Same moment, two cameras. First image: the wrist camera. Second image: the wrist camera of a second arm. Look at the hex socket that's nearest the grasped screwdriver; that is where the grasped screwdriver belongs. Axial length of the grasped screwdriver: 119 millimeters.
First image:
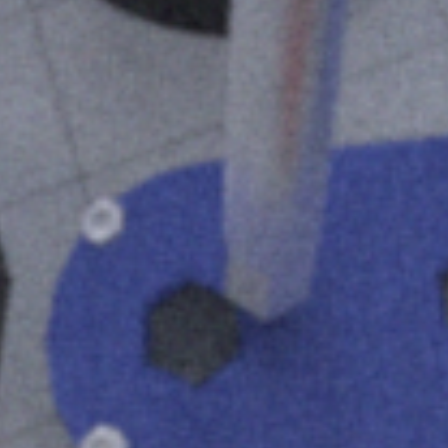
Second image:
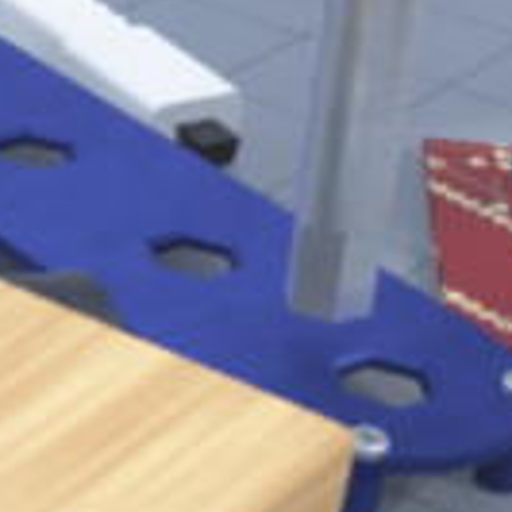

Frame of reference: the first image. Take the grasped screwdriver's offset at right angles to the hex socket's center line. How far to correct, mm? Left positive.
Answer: 7.4 mm
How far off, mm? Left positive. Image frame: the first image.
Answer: -7.4 mm
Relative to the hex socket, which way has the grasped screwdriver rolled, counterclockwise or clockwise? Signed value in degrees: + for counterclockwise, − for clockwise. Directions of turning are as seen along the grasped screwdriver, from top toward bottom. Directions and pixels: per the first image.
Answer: -6
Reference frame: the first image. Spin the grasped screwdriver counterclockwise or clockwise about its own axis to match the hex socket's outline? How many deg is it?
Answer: counterclockwise, 6°
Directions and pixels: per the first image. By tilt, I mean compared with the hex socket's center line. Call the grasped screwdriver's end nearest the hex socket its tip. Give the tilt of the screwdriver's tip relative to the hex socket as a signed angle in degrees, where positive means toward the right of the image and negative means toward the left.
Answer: -4°
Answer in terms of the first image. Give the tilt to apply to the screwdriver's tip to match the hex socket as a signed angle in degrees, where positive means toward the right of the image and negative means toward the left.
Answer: +4°
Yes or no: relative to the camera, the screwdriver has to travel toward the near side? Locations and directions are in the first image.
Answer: Yes
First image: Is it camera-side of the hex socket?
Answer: No.
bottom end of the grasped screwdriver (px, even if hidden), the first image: (267, 275)
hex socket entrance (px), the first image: (193, 326)
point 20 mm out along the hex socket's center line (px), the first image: (180, 229)
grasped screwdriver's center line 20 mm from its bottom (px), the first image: (276, 168)
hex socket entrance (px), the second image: (385, 376)
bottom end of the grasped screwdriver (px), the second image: (326, 307)
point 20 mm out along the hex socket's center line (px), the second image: (428, 193)
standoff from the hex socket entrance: 4.6 mm
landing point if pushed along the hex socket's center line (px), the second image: (318, 347)
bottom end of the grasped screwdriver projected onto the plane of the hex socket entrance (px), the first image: (269, 296)
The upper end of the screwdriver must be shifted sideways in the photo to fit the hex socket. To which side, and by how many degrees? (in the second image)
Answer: Right, 3°
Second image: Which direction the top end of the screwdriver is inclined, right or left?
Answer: It is inclined to the left.
